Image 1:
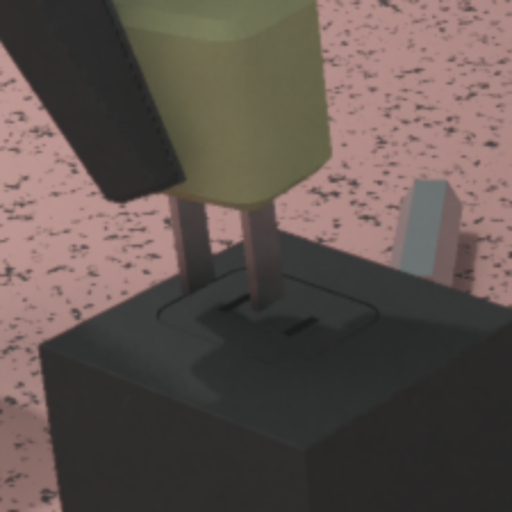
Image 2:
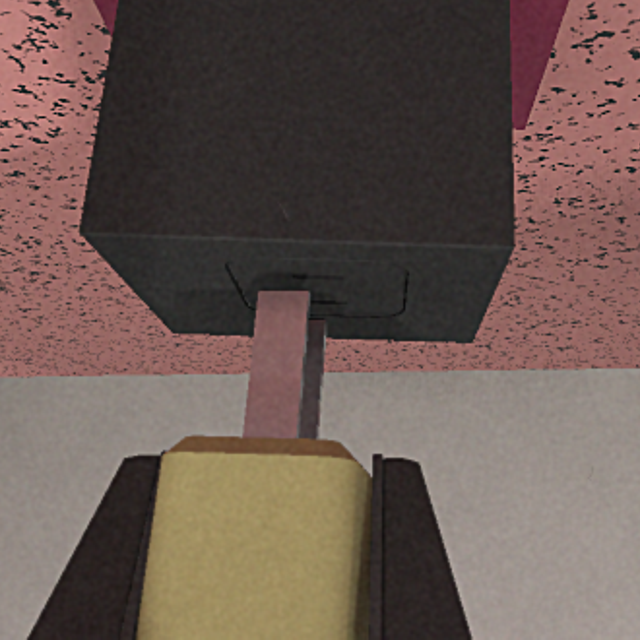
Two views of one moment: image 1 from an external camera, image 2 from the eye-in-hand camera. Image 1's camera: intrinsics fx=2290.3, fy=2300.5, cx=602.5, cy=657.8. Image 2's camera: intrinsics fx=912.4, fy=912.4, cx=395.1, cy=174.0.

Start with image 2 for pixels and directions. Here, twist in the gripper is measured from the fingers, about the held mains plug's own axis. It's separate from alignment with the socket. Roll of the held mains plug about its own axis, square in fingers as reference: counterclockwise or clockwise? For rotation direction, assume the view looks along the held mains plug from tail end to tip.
Counterclockwise
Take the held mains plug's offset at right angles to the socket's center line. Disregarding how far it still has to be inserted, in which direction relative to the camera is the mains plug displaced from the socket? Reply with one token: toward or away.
toward
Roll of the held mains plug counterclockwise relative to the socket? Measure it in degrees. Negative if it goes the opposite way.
7
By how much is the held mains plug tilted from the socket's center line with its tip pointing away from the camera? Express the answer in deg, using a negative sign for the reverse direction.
2
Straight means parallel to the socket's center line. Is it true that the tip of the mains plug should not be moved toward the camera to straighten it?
No
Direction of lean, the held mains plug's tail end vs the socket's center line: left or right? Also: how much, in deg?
1° left
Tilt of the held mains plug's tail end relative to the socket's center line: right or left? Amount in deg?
1° left
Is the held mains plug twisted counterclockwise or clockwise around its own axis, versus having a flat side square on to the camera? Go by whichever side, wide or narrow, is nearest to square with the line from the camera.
Counterclockwise
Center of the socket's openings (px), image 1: [268, 314]
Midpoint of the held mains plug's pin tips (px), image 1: [233, 296]
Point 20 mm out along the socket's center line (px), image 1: [258, 188]
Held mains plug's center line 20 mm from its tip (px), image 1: [216, 167]
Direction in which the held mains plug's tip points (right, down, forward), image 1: [0.03, 0.82, 0.57]
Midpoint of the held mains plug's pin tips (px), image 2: [294, 304]
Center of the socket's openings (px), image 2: [321, 290]
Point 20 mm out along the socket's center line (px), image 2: [312, 442]
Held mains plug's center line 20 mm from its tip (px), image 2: [280, 463]
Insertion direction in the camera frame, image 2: [0.03, -0.92, 0.39]
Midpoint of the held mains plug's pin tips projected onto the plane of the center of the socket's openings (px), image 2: [296, 282]
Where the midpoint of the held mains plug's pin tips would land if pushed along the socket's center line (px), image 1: [235, 315]
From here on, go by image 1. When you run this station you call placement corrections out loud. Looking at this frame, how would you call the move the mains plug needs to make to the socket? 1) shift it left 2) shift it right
2
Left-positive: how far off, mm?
4.9 mm
